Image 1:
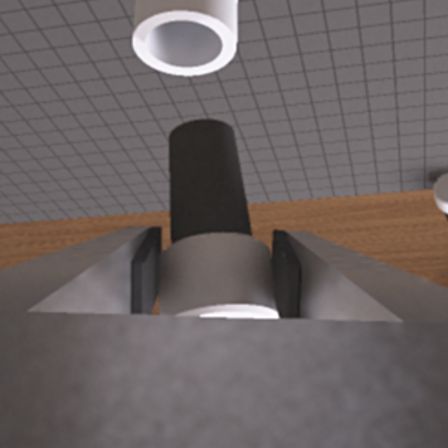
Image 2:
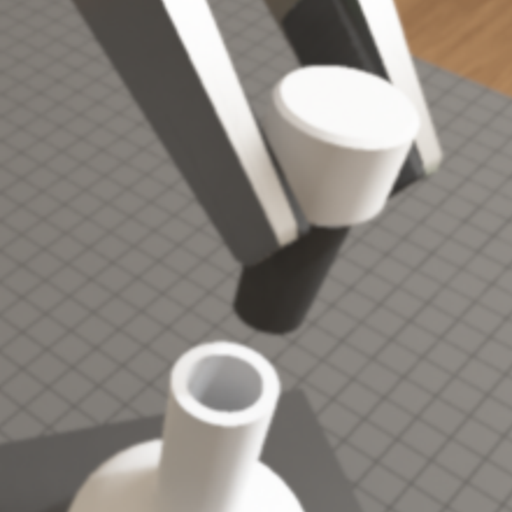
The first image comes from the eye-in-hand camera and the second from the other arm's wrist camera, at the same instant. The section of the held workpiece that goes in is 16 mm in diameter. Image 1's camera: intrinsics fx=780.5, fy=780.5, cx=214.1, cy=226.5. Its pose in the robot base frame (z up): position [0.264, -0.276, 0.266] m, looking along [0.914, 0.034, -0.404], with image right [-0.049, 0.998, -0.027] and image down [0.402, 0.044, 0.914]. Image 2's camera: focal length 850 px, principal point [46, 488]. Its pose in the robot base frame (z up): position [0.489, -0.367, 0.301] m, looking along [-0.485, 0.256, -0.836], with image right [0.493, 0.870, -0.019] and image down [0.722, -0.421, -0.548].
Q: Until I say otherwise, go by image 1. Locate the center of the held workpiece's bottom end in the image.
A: [201, 136]
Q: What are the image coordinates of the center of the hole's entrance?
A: [184, 45]
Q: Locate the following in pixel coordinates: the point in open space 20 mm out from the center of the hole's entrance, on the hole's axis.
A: [180, 124]
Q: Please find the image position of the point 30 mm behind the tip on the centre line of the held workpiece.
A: [214, 270]
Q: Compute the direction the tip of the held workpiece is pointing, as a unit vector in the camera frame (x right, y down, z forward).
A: [-0.09, -0.91, 0.40]
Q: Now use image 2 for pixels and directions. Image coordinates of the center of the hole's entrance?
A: [224, 382]
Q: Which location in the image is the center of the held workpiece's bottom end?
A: [268, 309]
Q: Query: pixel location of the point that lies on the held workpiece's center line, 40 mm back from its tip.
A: [343, 111]
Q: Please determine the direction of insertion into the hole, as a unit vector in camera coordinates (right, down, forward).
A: [0.02, 0.55, 0.84]
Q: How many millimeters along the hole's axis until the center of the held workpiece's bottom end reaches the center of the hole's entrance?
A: 21.2 mm
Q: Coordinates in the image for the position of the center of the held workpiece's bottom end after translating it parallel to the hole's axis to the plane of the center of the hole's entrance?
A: [248, 381]
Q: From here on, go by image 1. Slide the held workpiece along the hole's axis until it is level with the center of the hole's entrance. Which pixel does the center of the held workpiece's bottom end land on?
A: [204, 52]
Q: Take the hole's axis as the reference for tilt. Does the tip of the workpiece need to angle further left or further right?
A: Further right
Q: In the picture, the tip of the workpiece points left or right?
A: left
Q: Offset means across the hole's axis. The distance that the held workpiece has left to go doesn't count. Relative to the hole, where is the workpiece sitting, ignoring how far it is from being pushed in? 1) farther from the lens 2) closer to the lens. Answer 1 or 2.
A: 1
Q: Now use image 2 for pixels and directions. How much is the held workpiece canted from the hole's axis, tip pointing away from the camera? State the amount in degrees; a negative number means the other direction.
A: -5
